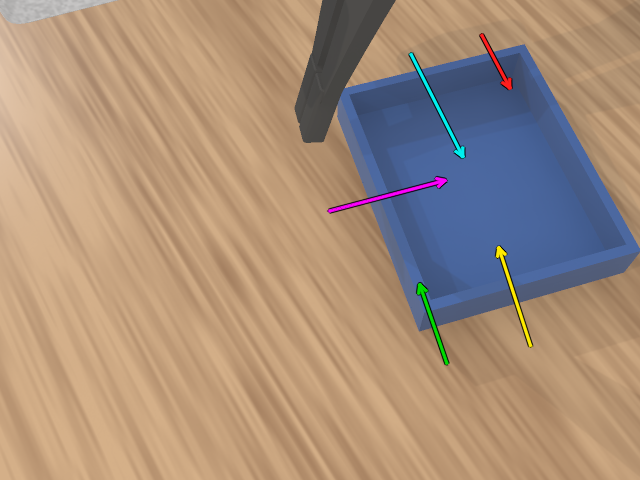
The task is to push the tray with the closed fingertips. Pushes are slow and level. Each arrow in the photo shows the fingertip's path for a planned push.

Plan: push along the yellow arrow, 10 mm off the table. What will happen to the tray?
It slides along with almost no turn.
